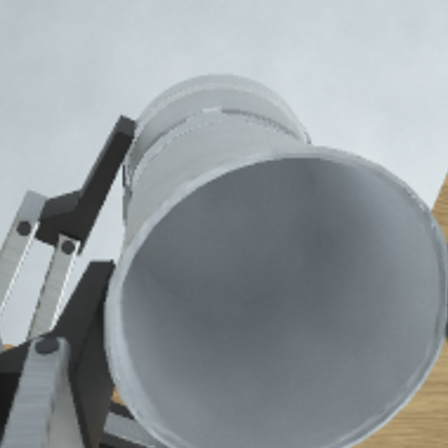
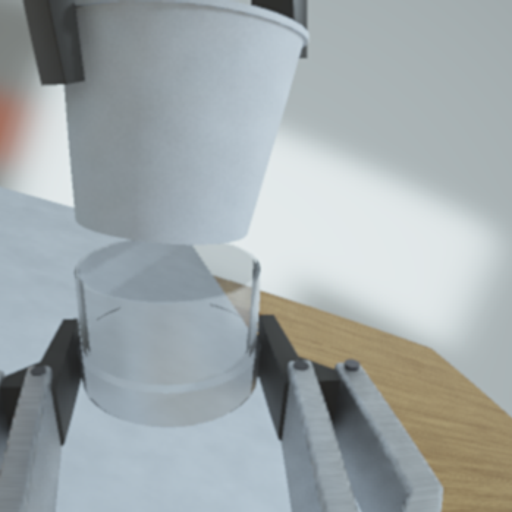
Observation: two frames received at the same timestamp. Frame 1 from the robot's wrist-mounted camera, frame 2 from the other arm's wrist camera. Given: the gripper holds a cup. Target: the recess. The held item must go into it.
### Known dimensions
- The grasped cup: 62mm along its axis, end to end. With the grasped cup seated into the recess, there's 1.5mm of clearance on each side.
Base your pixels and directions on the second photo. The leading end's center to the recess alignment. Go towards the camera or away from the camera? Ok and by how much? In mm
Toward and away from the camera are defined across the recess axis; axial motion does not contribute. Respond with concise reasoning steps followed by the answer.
The second photo: leading end at (161, 222), recess at (167, 263)
The first photo: leading end at (227, 217), recess at (225, 209)
Let g be the gap along the axis, d the offset away from the second photo's camera, and s the offset to the right in the second photo
s ≈ -1.6 mm
In the second photo it looks 13.1 mm out along the axis: 0.93 g + 0.36 d = 13.1
In the first photo it looks 2.2 mm out along the axis: 0.37 g - 0.76 d + 0.53 s = 2.2
Solving: g = 13.2 mm, d = 2.4 mm
So: 2.4 mm towards

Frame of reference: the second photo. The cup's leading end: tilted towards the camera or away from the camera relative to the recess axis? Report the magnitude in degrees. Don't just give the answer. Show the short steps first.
If it were straight, the cup would be seen about 74° from end-on
It's seen about 78° from end-on
Its back end leans 78 - 74 = 4° away from the camera, so its leading end points towards the camera
So: 4° towards

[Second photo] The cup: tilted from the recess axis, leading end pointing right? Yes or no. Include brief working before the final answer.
Leading end at (161, 222)
50 mm back along its center line: (177, 62)
If it were straight, that would be at (159, 60)
The difference has a component of 18.7 px right
At about 3.46 px/mm, that's 18.7 / 3.46 = 5.4 mm
Its back end leans asin(5.4 / 50) = 6° that way, so its leading end points left
So: no
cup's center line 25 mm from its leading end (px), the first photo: (247, 253)
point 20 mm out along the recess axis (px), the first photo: (230, 237)
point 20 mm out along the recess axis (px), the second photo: (166, 202)
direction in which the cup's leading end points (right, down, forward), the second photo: [-0.10, 0.90, 0.42]
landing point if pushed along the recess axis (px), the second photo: (162, 261)
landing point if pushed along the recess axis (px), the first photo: (224, 200)
